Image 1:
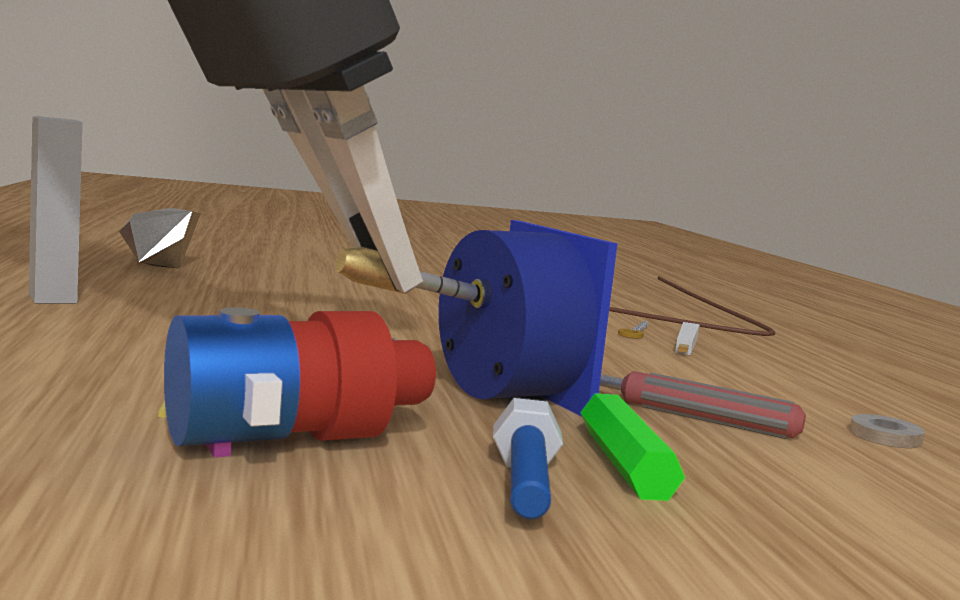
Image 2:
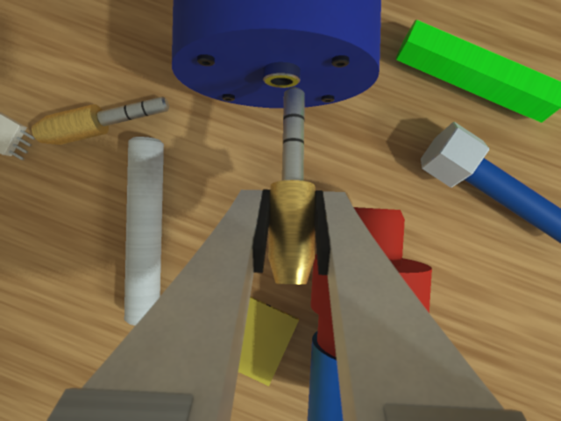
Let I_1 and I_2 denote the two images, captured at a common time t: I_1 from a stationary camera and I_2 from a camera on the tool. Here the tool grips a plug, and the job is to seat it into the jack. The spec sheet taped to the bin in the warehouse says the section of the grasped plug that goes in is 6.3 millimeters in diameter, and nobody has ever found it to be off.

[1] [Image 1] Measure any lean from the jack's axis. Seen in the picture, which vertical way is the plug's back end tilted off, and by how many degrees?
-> Up, 12°
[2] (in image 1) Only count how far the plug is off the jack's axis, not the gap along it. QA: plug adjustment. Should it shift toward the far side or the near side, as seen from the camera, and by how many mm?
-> Far side, 4.1 mm
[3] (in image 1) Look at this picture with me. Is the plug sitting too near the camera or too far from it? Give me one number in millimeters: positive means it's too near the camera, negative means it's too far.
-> +4.1 mm
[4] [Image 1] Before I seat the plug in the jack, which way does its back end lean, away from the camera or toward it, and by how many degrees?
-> Toward the camera, by 3 degrees.
